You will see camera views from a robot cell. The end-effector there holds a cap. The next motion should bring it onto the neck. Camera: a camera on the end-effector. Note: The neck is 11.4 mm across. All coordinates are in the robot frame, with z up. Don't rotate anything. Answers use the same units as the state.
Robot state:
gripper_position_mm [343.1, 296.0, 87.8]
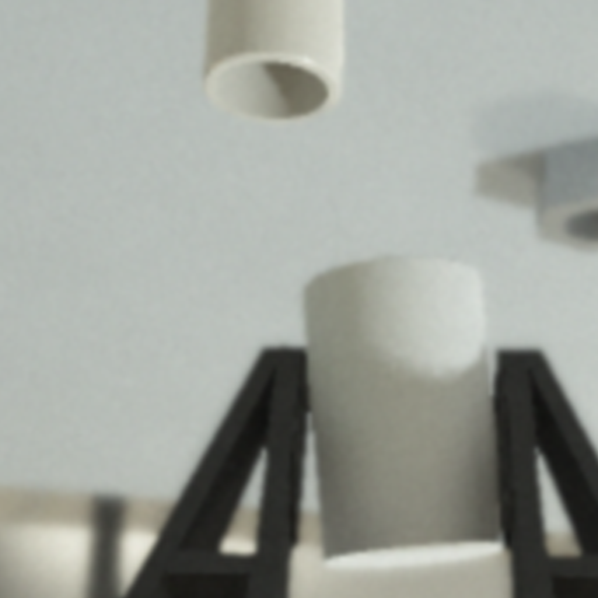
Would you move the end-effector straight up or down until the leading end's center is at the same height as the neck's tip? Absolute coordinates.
[343.1, 296.0, 80.1]
